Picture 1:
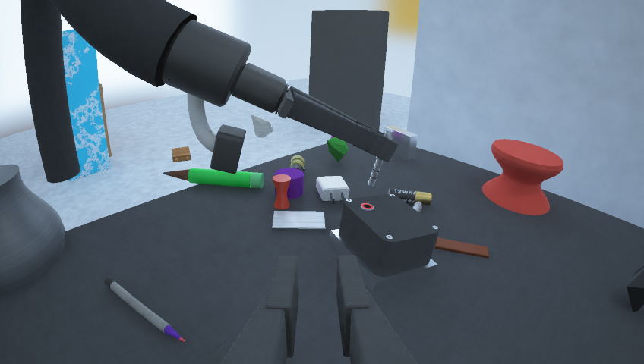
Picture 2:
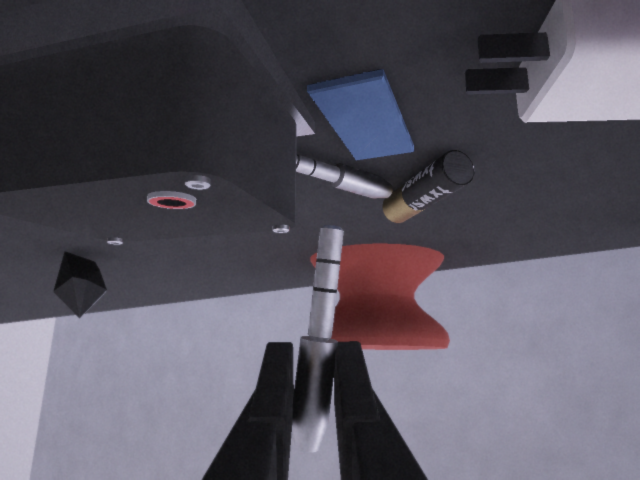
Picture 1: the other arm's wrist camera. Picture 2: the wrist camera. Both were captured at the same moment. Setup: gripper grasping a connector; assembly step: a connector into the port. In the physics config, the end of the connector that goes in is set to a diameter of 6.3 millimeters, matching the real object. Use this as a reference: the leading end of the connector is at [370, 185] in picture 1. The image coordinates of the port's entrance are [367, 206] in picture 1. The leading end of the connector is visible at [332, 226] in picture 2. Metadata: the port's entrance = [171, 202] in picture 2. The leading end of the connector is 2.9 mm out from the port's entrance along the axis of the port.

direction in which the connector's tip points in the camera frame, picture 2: [0.12, -0.99, 0.07]
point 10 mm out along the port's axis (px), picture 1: [369, 195]
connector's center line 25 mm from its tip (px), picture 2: [321, 320]
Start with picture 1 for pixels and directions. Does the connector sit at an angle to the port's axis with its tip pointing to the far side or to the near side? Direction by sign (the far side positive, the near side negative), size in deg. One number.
4
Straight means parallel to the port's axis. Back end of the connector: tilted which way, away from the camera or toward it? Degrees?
Toward the camera, 4°
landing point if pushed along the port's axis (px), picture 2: [332, 215]
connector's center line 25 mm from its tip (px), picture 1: [378, 162]
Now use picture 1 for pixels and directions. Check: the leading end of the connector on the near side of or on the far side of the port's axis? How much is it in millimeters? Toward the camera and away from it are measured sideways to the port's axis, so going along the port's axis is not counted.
41.0 mm to the far side
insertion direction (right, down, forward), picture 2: [-0.01, -0.98, 0.19]
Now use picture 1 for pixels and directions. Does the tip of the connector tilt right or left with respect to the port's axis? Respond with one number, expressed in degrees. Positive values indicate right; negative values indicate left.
-9
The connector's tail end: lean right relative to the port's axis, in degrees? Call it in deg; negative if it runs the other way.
9
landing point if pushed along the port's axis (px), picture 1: [370, 187]
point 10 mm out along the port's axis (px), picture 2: [169, 244]
